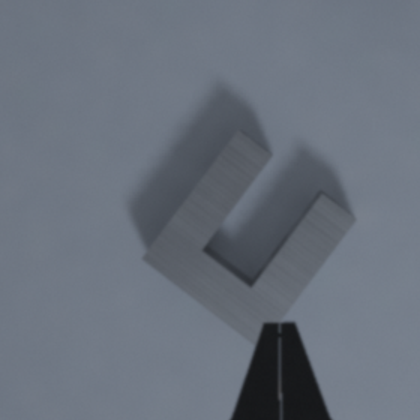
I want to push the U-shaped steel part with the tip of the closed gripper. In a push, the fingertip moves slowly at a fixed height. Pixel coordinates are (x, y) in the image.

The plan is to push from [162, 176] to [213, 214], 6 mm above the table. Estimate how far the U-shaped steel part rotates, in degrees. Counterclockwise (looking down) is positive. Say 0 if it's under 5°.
0
